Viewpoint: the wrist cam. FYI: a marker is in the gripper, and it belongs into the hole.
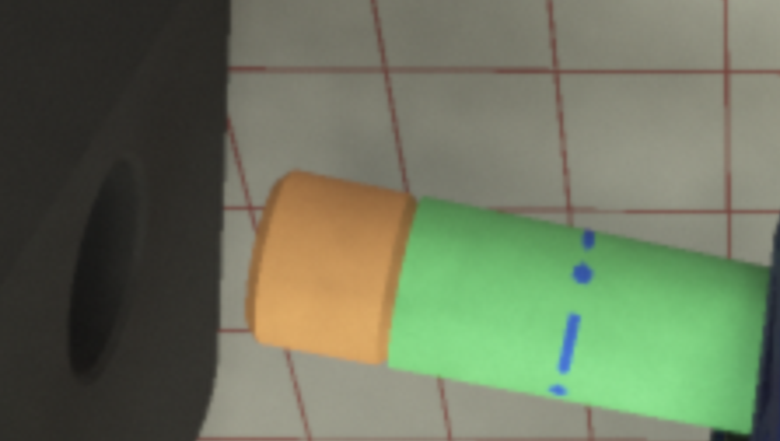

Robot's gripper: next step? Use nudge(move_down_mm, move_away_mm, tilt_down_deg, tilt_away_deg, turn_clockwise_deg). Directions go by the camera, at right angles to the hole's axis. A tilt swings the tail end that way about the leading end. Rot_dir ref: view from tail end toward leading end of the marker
nudge(3.6, 1.6, 0, 0, 0)
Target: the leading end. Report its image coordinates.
(265, 254)
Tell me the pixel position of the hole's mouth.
(110, 268)
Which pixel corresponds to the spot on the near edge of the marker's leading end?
(252, 250)
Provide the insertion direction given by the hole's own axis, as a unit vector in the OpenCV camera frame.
[-0.97, -0.19, -0.16]
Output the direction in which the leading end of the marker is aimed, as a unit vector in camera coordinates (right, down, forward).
[-0.97, -0.19, -0.16]
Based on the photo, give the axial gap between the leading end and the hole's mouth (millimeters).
12 mm
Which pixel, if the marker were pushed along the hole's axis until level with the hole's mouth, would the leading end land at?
(114, 224)
